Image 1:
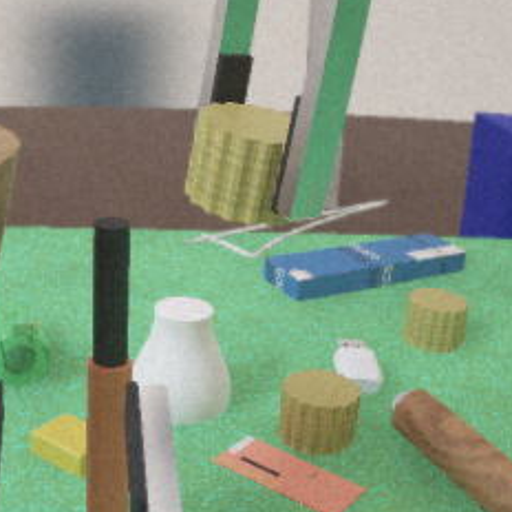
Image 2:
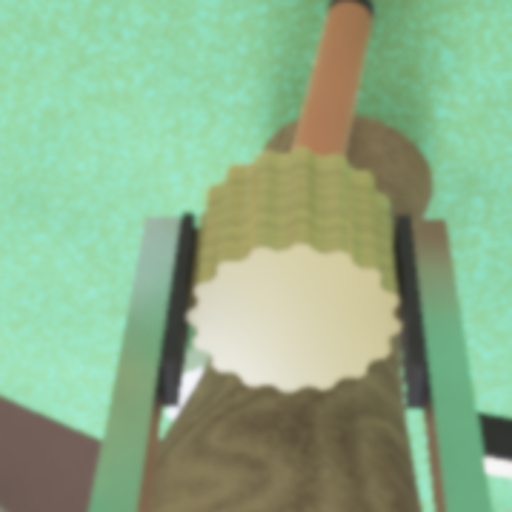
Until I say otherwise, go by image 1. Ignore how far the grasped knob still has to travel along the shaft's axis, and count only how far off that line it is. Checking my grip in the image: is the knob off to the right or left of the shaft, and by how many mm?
Right, 31 mm

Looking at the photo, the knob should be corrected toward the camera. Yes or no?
Yes

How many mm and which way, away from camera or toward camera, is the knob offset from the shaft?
14 mm away from the camera.

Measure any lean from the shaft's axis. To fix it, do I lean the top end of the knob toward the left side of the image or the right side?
Left side

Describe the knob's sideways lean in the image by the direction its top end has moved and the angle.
Right, 7.6°

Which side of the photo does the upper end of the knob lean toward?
The right.

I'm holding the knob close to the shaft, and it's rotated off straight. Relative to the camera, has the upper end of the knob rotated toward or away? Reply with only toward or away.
toward

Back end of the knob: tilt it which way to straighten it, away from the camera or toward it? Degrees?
Away from the camera, 6.1°
